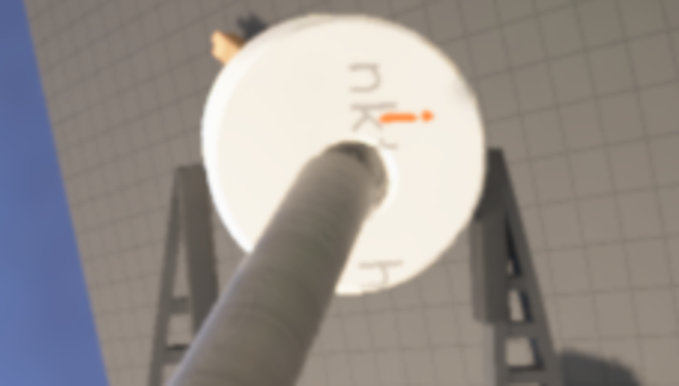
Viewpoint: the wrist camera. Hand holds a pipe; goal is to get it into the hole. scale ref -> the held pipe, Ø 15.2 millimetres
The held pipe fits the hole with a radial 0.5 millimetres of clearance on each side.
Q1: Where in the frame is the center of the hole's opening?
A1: (352, 180)
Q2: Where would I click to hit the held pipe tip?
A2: (334, 190)
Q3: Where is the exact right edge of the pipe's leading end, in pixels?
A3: (375, 196)
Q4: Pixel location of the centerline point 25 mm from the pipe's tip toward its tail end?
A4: (304, 249)
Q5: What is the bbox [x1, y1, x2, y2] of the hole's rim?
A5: [311, 139, 393, 220]
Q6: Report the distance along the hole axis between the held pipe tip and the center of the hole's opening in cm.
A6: Hard to tell from nearly end-on: about 0.80 to 3.10 cm. A look from the side would settle it.
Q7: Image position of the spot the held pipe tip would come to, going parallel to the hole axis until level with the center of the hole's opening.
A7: (326, 180)
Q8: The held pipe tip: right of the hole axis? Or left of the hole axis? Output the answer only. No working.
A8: Left
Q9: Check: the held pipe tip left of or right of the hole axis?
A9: Left
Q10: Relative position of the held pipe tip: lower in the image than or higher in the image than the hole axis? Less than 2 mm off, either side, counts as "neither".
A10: neither
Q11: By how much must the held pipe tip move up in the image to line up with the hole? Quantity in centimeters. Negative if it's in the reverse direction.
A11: +0.02
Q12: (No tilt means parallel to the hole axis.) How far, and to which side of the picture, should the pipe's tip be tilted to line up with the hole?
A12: 19° to the left
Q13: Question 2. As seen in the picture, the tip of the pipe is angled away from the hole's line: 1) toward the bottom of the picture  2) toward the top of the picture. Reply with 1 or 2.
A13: 2
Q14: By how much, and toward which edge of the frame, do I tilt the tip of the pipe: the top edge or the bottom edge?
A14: 15° toward the bottom edge
